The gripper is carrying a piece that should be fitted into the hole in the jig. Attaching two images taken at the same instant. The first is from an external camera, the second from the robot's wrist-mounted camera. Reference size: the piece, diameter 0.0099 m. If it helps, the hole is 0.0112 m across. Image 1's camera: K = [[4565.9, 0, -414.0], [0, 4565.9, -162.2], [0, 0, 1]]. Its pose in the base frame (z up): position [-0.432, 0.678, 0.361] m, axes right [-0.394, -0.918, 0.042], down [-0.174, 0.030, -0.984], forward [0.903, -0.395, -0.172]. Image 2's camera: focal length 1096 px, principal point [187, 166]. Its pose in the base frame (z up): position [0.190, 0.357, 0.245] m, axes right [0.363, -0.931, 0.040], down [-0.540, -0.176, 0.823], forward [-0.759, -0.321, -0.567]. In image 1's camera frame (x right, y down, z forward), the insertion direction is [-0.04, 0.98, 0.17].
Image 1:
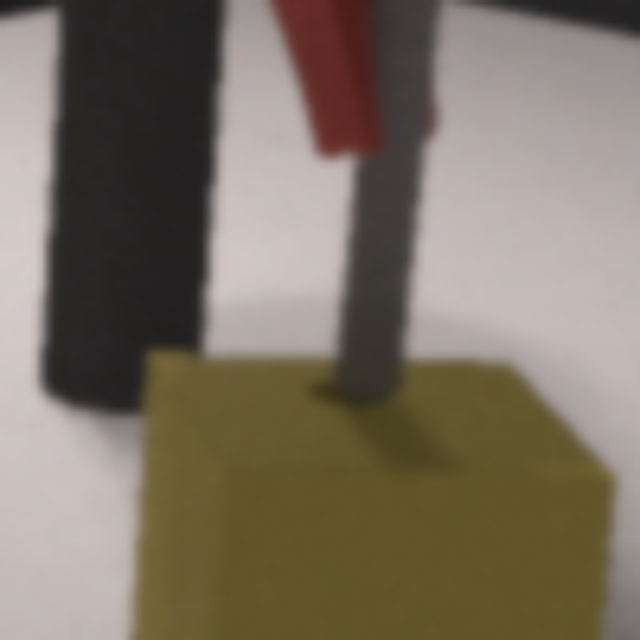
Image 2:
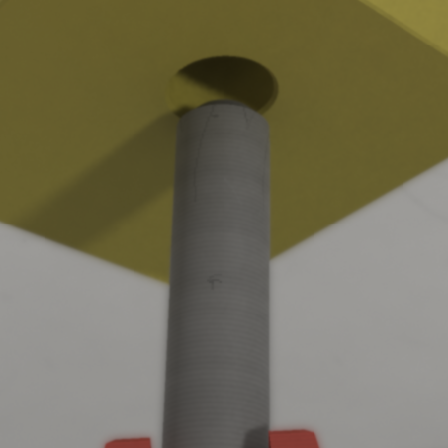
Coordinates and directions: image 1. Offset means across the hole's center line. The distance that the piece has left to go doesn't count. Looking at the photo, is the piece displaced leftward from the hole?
No
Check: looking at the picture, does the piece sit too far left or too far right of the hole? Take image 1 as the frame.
Too far right
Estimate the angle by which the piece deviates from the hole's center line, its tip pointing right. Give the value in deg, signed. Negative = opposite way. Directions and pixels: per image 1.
-1
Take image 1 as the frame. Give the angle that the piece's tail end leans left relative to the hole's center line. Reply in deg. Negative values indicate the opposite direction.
-1
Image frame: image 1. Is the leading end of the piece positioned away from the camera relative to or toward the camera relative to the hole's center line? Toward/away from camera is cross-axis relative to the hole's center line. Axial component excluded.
Toward
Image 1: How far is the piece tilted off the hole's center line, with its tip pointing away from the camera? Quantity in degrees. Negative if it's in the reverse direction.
6
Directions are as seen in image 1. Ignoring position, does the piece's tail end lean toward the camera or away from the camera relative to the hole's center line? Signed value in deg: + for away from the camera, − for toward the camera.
-6
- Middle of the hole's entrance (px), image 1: [346, 393]
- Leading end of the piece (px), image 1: [366, 394]
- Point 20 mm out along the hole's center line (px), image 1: [356, 259]
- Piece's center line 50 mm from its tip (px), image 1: [399, 67]
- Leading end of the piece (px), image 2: [223, 115]
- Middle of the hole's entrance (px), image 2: [221, 93]
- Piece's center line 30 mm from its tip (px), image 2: [217, 385]
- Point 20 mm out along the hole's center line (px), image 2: [233, 258]
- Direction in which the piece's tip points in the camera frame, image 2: [0.04, -0.87, 0.50]
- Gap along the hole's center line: 0.5 mm
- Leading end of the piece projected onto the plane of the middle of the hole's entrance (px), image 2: [223, 111]
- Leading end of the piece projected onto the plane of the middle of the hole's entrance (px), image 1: [365, 398]
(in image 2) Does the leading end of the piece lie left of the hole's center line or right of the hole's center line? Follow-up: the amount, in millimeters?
0.0 mm
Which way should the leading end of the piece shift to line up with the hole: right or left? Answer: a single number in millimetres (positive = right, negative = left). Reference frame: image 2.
0.0
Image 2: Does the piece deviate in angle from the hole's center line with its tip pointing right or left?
Right
